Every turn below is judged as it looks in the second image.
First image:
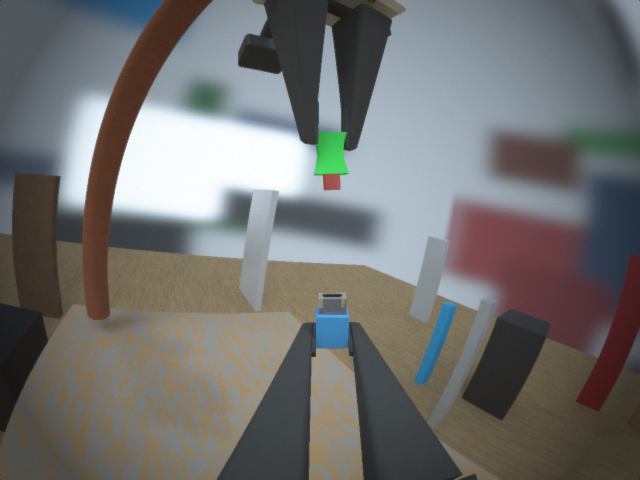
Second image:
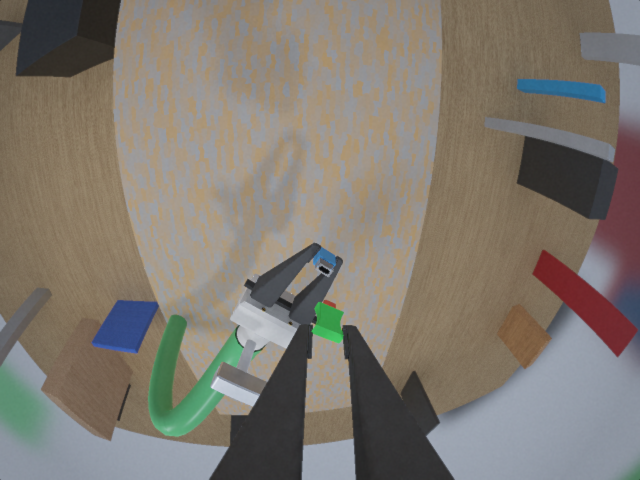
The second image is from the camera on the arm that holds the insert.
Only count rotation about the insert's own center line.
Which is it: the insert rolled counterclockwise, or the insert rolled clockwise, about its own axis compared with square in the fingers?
clockwise
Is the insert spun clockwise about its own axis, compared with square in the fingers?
yes
